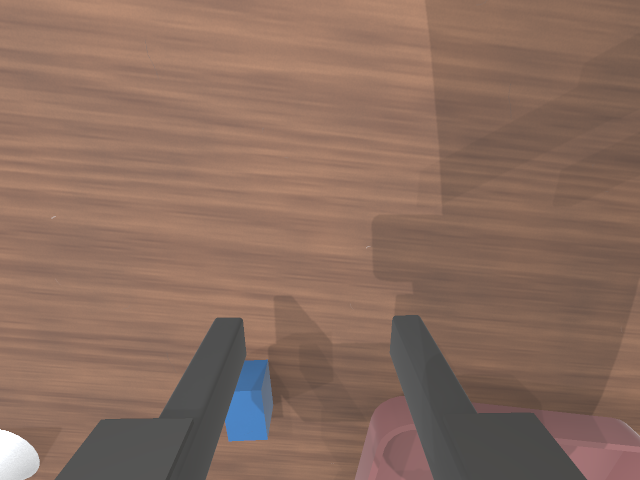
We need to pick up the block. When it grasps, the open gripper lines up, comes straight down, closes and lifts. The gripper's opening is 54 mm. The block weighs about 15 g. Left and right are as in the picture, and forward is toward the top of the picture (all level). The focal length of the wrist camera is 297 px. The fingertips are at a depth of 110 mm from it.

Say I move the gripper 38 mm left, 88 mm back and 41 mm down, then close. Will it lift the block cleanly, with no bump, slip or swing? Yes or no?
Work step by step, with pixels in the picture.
Open fingertips: (207, 421) and (299, 419)
Their height above the table: 10 mm
Way in: clear.
The fingers overlap it by 13 mm from their tips.
Width at the pads: 21 mm
Once gripped, the pads press on it head-on.
Weight: about 15 g
Center of mass: (248, 399), 15 mm horizontally from the middle of where it's gripped
The pads can hold that.
Answer: Yes

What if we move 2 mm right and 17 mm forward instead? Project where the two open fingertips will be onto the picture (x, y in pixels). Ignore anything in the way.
(247, 296) and (400, 294)

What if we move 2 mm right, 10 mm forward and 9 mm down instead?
(253, 301) and (391, 299)

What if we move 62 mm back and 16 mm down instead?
(262, 424) and (373, 422)

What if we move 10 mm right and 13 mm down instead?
(275, 317) and (406, 316)

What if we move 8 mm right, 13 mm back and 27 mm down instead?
(278, 325) and (392, 323)

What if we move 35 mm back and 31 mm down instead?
(264, 358) and (371, 356)
